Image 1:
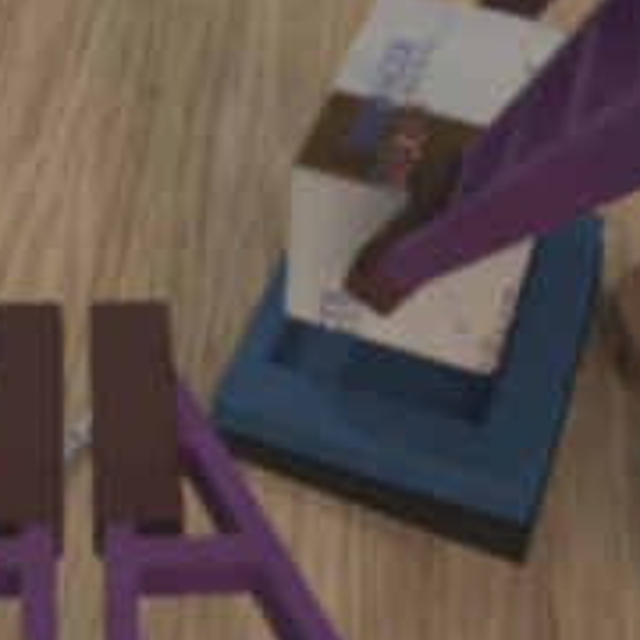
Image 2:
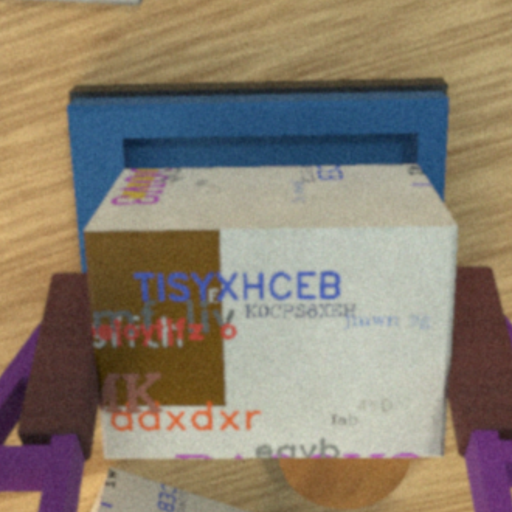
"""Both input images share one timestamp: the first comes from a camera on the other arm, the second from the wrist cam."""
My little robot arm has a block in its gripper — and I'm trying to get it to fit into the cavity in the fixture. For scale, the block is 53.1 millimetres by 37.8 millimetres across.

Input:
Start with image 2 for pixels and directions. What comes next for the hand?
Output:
It's lined up and straight, so slide it straight in.
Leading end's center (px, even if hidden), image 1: (427, 244)
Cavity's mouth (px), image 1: (416, 284)
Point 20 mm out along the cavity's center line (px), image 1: (427, 209)
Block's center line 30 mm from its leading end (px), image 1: (445, 120)
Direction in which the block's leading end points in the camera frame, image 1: [0.12, 0.69, 0.71]
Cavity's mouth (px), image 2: (271, 238)
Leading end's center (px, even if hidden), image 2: (271, 262)
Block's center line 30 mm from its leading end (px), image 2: (271, 331)
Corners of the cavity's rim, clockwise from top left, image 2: (122, 138), (418, 132), (410, 331), (136, 334)
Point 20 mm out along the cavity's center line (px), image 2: (271, 274)
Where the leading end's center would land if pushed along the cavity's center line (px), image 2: (271, 242)
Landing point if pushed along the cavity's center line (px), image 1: (421, 285)
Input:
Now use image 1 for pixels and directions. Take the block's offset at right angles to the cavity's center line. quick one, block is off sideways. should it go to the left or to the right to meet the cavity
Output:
to the left
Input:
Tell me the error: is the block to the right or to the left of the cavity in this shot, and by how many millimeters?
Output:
To the right, 1.0 millimeters
